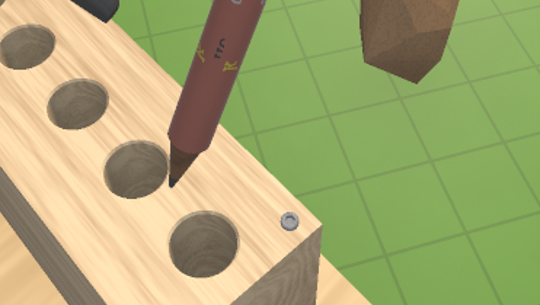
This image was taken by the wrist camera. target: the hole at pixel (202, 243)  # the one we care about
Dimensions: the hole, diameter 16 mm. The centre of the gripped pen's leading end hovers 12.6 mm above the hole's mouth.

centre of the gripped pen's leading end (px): [171, 186]
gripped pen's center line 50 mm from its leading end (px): [233, 17]
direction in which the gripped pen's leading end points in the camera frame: [-0.31, 0.80, 0.51]
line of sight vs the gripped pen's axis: 43.0°
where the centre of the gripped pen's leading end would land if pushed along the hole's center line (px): [175, 214]
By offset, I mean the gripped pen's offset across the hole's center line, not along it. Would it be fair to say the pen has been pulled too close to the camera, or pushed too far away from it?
pushed
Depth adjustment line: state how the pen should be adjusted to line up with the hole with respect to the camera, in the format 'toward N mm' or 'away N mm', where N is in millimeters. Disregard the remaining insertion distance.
toward 9 mm
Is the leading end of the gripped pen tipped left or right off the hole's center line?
left
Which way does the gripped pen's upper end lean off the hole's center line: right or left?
right
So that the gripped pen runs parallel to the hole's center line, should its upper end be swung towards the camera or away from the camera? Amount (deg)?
towards, 7.8°
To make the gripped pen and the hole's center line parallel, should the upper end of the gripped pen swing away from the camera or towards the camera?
towards
